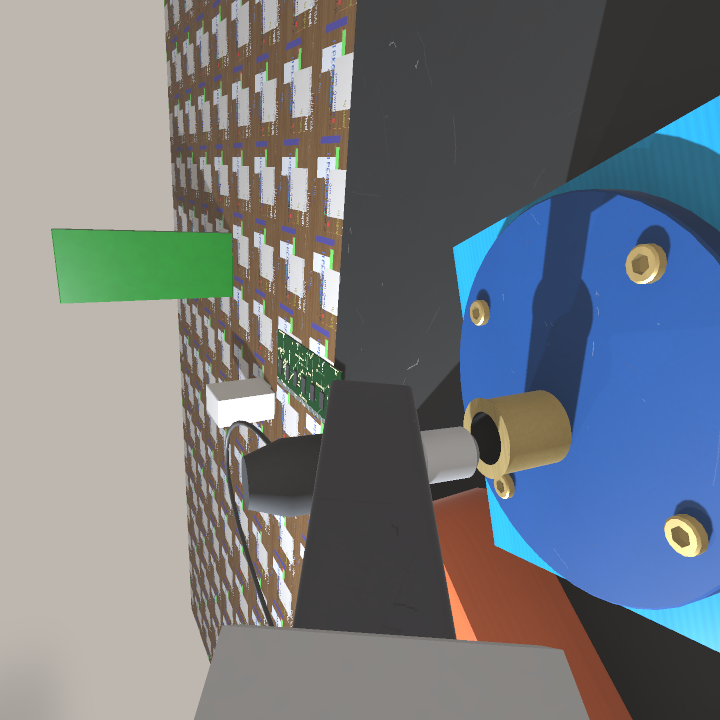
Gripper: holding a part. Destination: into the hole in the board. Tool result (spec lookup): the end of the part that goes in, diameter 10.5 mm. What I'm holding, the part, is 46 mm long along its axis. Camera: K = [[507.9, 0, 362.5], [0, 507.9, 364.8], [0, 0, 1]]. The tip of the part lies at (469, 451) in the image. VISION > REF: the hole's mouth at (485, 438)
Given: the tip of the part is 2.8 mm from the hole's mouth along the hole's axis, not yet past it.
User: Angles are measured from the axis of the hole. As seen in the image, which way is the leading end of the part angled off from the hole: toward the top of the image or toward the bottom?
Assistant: bottom

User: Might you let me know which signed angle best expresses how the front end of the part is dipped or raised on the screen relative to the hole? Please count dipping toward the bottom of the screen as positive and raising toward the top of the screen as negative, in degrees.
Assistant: +3°

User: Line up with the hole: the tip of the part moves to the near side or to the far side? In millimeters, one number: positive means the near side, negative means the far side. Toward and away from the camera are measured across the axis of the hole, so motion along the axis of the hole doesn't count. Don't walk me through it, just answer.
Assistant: +2.5

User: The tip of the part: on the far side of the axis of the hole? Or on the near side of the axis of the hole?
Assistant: Far side

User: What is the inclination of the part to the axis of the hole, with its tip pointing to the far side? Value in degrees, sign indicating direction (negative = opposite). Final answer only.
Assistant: +2

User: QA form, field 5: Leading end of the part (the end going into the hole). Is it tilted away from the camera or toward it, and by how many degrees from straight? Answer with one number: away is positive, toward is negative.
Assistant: 2°
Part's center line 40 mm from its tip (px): (278, 478)
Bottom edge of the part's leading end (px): (472, 468)
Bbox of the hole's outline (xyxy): [470, 411, 501, 464]
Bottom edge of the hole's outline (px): (491, 464)
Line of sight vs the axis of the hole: 59 degrees
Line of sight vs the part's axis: 59 degrees
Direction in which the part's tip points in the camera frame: [0.94, -0.06, 0.35]
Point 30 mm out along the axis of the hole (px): (347, 465)
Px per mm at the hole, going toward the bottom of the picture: 5.0
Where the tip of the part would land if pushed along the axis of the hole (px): (481, 448)
